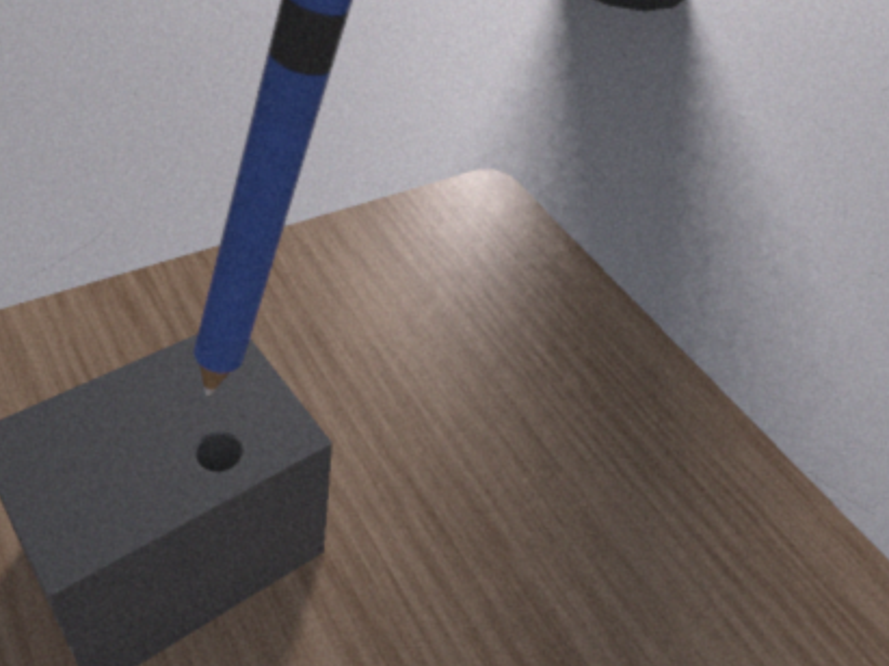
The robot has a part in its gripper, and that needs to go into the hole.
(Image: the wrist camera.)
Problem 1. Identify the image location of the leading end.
[207, 393]
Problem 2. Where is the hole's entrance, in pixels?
[218, 451]
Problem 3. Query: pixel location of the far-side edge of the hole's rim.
[216, 433]
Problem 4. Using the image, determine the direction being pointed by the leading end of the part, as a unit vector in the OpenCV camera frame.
[-0.31, 0.72, 0.62]
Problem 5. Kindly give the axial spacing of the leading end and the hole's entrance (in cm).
2.87
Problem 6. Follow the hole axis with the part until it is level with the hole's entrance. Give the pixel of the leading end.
[215, 474]
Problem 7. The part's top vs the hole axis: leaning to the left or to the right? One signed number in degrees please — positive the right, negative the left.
14
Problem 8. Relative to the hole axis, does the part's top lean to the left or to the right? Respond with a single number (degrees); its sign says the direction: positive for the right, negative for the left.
14
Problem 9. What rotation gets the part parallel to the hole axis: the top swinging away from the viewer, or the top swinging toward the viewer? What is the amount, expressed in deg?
3° toward
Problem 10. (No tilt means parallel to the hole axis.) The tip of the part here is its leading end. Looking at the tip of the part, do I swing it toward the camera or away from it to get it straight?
Away
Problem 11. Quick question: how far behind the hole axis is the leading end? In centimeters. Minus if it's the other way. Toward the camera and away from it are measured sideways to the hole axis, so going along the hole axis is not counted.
-0.57
